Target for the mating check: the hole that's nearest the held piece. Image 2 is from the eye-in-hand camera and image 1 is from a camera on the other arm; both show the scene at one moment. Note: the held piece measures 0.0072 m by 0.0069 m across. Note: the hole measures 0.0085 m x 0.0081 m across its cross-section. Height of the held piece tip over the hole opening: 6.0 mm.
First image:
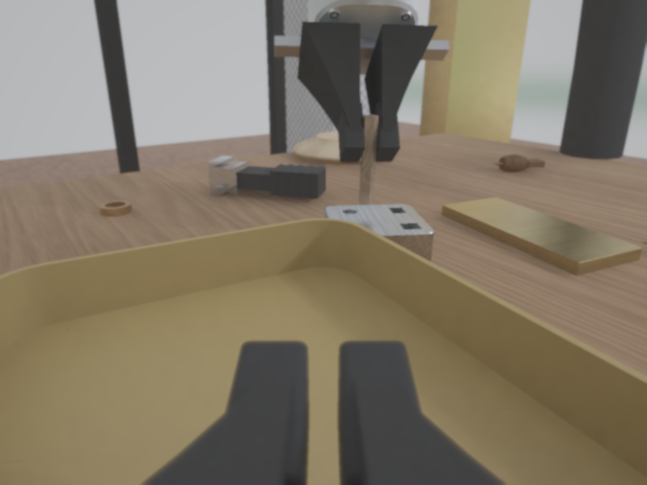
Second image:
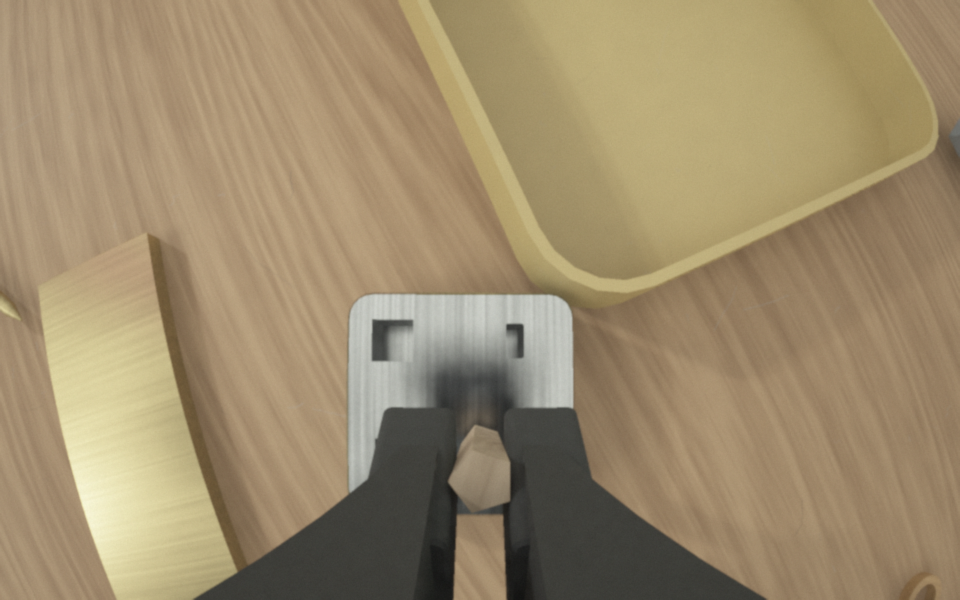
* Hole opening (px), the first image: (349, 211)
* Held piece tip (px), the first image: (365, 202)
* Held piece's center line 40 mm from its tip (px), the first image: (370, 122)
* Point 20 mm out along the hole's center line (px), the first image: (350, 173)
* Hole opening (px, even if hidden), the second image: (515, 463)
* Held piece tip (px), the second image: (481, 443)
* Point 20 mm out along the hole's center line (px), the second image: (524, 482)
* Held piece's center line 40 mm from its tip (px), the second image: (482, 477)
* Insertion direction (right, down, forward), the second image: [-0.02, 0.14, 0.99]
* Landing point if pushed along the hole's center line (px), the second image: (480, 439)
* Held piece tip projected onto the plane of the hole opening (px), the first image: (365, 214)
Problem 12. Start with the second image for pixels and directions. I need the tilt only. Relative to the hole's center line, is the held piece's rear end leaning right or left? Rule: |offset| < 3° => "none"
none
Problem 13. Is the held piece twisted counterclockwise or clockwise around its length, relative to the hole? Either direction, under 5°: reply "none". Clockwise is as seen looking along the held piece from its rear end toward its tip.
Clockwise
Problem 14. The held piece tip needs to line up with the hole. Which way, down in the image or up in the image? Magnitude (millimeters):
Down, 5 mm
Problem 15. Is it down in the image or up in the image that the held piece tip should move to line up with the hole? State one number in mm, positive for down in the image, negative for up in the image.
5
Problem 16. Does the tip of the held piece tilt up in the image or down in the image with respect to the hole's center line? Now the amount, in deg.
Down, 1°
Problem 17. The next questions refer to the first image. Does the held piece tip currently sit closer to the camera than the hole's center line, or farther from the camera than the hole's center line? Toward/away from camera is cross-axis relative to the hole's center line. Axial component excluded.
Closer
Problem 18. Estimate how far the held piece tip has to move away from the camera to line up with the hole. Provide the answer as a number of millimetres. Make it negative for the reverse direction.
4
